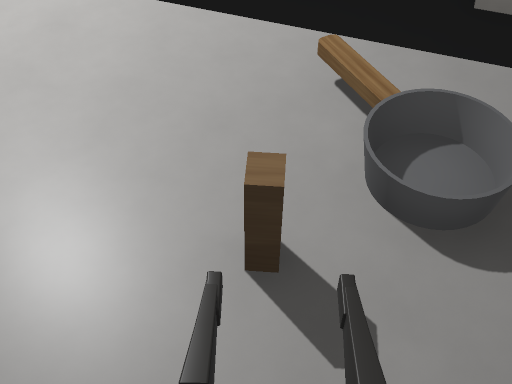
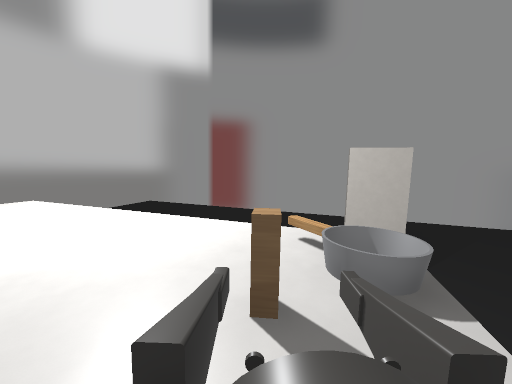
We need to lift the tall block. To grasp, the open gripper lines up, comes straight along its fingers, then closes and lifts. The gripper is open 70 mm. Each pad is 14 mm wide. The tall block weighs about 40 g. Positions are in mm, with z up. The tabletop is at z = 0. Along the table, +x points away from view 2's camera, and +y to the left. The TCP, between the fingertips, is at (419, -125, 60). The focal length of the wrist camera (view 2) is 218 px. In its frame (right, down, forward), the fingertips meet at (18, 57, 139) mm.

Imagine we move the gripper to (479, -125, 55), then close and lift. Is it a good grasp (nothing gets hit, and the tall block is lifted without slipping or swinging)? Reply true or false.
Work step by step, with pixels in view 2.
Open fingertips: (236, 251) and (313, 253)
Their height above the table: 55 mm
Way in: clear.
The fingers overlap it by 13 mm from their tips.
Width at the pads: 26 mm
Once gripped, the pads press on it head-on.
Weight: about 40 g
Center of mass: (265, 260)
The pads can hold that.
Answer: true

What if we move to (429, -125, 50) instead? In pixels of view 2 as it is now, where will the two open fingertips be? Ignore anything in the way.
(231, 285) and (333, 288)

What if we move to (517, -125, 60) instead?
(240, 233) and (305, 235)

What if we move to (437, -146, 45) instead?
(261, 286) and (357, 289)
